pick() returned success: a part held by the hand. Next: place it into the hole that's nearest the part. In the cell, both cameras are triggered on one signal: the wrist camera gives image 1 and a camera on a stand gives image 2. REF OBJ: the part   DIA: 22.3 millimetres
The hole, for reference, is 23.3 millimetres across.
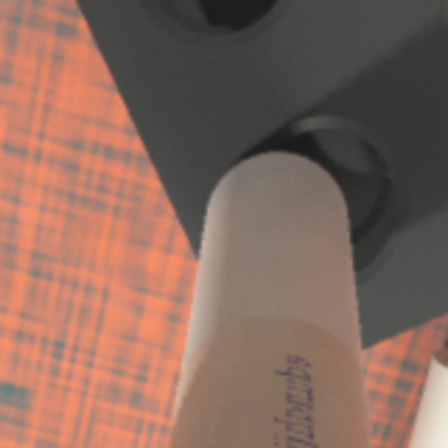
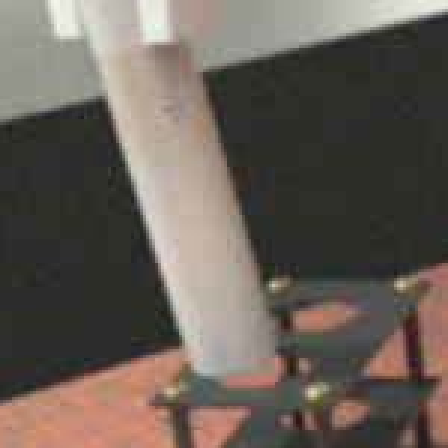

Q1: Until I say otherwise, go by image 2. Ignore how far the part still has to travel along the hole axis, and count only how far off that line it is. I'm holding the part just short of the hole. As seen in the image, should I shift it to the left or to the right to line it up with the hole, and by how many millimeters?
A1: To the right, 6.3 mm
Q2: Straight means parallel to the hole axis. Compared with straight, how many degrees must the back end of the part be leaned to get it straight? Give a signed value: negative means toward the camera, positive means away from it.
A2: +6°
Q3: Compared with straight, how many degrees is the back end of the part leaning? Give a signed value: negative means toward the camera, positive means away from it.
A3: -6°
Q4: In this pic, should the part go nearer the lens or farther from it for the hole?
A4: Nearer
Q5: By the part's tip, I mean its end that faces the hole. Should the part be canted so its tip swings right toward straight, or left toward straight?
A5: Left
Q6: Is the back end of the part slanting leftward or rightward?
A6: It slants leftward.
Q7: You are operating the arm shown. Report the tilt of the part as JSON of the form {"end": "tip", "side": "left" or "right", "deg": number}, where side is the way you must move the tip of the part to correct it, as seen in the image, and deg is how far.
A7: {"end": "tip", "side": "left", "deg": 8}
